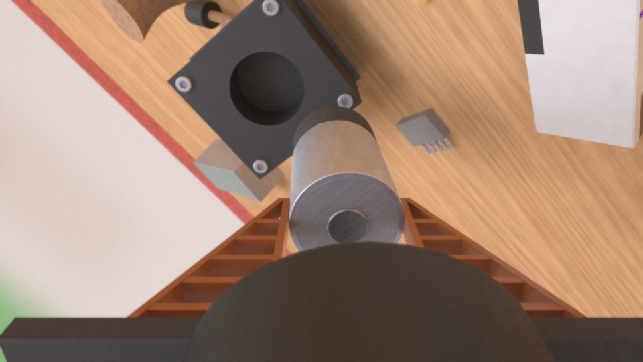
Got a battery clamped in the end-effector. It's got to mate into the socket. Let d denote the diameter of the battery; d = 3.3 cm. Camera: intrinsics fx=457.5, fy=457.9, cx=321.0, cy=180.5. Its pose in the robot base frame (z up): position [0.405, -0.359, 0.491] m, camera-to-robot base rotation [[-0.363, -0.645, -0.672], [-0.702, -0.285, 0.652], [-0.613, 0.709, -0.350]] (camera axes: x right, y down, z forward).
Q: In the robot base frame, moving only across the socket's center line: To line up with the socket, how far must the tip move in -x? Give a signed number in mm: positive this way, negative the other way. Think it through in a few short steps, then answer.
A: Move right ≈ -31.4 mm, along [-0.50, -0.69, -0.53]
Move away from the camera ≈ -10.2 mm, along [-0.80, 0.14, 0.58]
x: -31.4 × -0.5 + -10.2 × -0.8 = 23.9 mm
So: -23.9

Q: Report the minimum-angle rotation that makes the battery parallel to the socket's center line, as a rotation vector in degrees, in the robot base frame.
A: [-2, 0, 1]

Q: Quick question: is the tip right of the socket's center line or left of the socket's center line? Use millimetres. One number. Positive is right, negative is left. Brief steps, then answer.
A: Tip at (333, 145), socket at (266, 89)
Gap along the axis ≈ 28.9 mm
Pushed straight in, it lands at (332, 122)
Its miss has a component of 69.6 px right
Scale that way ≈ 2.22 px/mm
Offset = 69.6 / 2.22 = 31.4 mm
So: 31.4

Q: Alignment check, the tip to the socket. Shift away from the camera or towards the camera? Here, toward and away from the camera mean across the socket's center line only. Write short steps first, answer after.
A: Tip at (333, 145), socket at (266, 89)
Gap along the axis ≈ 28.9 mm
Pushed straight in, it lands at (332, 122)
Its miss has a component of 22.0 px away from the camera
Scale that way ≈ 2.14 px/mm
Offset = 22.0 / 2.14 = 10.3 mm
So: towards

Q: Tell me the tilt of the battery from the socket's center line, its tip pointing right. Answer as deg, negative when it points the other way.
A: -2

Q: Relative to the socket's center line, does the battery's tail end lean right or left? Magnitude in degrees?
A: 2° right
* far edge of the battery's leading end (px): (327, 181)
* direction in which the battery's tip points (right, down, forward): [-0.04, -0.44, 0.90]
